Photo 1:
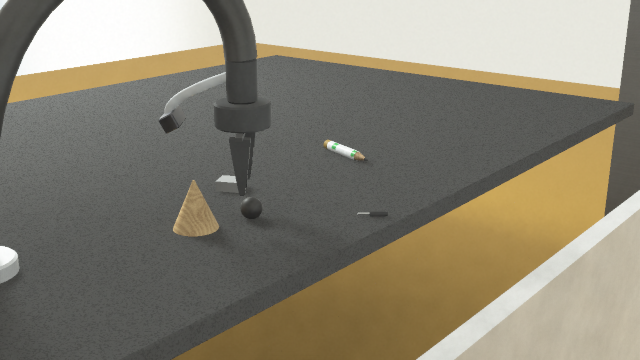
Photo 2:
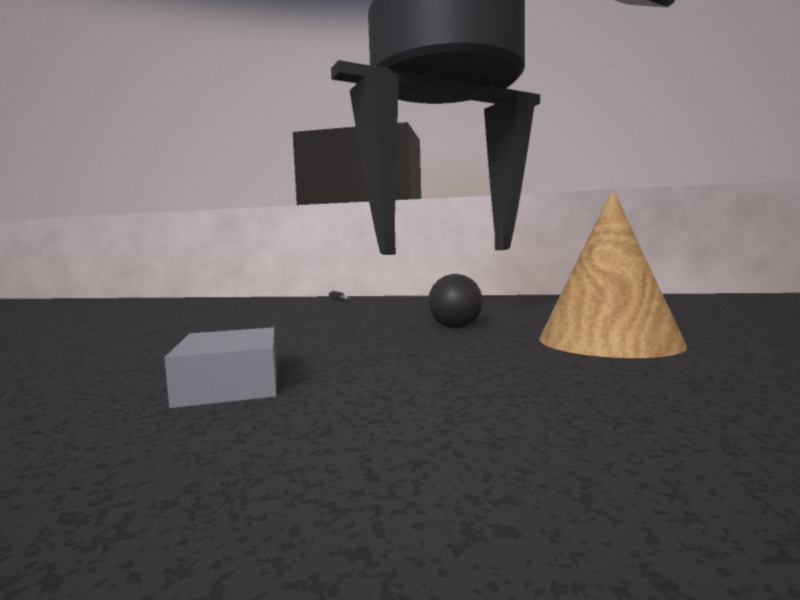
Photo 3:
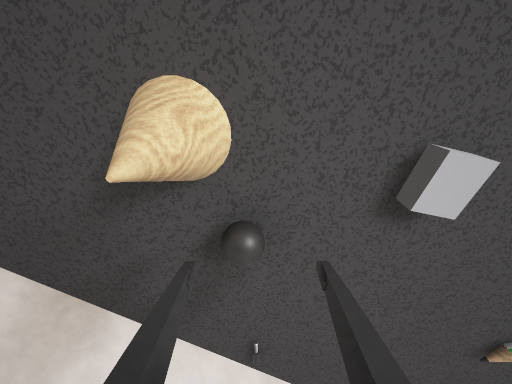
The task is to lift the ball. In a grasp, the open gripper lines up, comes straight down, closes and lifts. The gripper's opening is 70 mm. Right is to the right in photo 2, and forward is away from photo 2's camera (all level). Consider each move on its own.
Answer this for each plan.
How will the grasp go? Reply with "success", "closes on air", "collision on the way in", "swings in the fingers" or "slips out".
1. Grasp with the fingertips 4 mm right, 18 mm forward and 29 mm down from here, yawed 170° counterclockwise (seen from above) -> success
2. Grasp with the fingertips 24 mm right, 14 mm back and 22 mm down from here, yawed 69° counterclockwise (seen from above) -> collision on the way in
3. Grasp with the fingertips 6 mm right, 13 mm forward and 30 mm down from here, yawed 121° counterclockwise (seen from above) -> success
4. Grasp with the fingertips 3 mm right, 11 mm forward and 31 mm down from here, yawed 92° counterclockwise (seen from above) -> success
